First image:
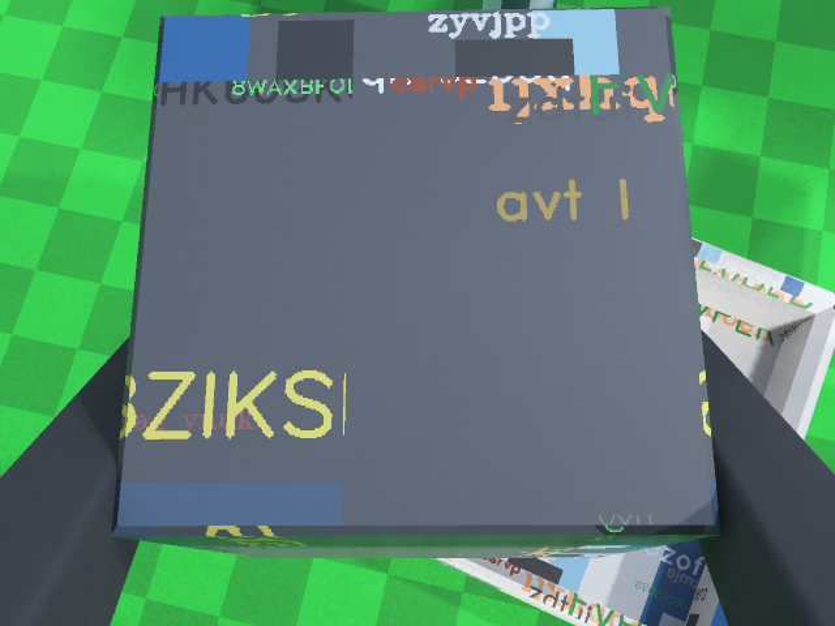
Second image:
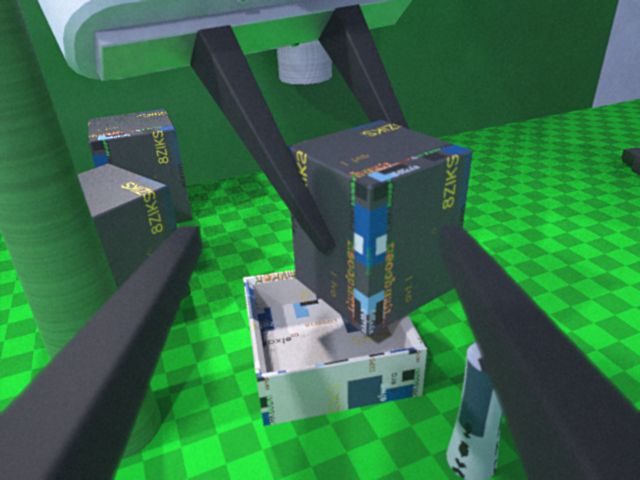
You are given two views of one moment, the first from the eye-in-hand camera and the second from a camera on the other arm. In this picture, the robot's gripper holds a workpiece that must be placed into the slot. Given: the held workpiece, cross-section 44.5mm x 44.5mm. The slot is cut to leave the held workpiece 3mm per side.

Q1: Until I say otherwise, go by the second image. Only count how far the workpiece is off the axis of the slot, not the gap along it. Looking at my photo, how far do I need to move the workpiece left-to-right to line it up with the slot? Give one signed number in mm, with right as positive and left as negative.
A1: -18 mm
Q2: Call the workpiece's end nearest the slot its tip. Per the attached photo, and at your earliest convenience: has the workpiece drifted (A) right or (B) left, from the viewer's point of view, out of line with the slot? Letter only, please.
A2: A
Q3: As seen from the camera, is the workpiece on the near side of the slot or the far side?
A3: far
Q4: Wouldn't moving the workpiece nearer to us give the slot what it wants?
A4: Yes
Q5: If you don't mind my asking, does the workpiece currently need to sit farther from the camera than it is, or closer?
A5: closer
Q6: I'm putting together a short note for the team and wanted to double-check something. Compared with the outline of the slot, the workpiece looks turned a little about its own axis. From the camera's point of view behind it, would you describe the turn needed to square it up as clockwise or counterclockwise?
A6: Clockwise
